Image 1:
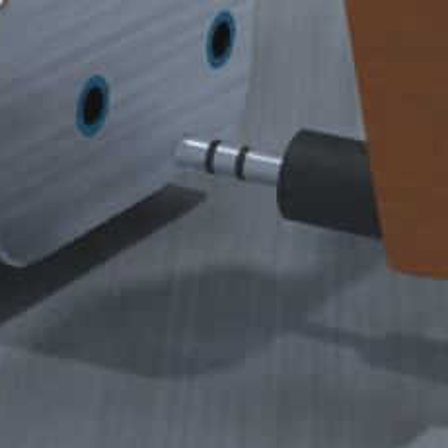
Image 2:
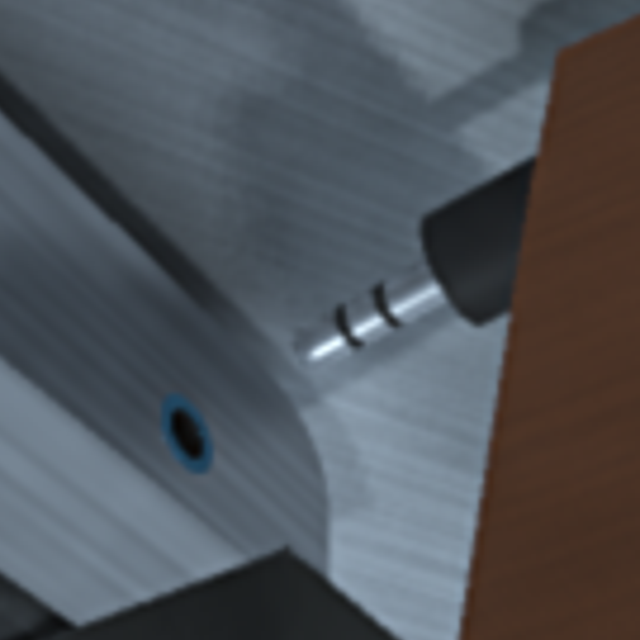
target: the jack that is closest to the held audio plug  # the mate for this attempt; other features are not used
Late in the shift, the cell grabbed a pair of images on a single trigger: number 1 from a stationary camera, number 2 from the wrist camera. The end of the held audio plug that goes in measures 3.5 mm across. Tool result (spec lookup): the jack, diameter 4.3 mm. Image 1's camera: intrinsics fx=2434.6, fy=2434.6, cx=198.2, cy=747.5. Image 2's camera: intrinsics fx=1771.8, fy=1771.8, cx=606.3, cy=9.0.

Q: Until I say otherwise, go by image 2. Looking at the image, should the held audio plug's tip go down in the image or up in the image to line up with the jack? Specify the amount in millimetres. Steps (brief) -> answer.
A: Tip at [302, 352], jack at [186, 433]
Gap along the axis ≈ 10.5 mm
Pushed straight in, it lands at [188, 409]
Its miss has a component of 21.5 px up in the image
Scale that way ≈ 13.15 px/mm
Offset = 21.5 / 13.15 = 1.6 mm
So: Down, 1.6 mm
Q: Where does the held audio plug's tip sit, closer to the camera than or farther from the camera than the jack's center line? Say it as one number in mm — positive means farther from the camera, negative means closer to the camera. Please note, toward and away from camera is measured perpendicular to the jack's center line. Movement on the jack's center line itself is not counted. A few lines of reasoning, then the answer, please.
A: Image 2: tip at [302, 352], jack at [186, 433]
Image 1: tip at [177, 148], jack at [92, 106]
Let g be the gap along the axis, d the offset away from image 2's camera, and s the offset downward in image 2
s ≈ -1.6 mm
In image 2 it looks 10.1 mm out along the axis: 0.88 g + 0.48 d = 10.1
In image 1 it looks 2.2 mm across the axis (down is positive): 0.95 d - 0.31 s = 2.2
Solving: g = 10.5 mm, d = 1.8 mm
So: 1.8
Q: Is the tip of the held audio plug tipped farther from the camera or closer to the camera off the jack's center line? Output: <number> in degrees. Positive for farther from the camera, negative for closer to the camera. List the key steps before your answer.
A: Tip at [302, 352]
10 mm back along its center line: [411, 293]
If it were straight, that would be at [414, 296]
The difference has a component of 1.5 px closer to the camera
At about 4.79 px/mm, that's 1.5 / 4.79 = 0.3 mm
Its rear end leans asin(0.3 / 10) = 2° that way, so its tip points farther from the camera
So: 2
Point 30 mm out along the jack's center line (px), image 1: [343, 165]
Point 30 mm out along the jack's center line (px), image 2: [526, 265]
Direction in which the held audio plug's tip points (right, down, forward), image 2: [-0.85, 0.48, 0.22]
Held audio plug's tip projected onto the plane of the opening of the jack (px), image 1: [92, 128]
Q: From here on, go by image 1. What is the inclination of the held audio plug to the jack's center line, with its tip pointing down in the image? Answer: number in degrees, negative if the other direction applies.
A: 1
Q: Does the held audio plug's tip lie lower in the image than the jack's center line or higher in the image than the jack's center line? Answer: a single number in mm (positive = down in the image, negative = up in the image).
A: 2.2
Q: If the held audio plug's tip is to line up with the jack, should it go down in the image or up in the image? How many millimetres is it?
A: Up, 2.2 mm
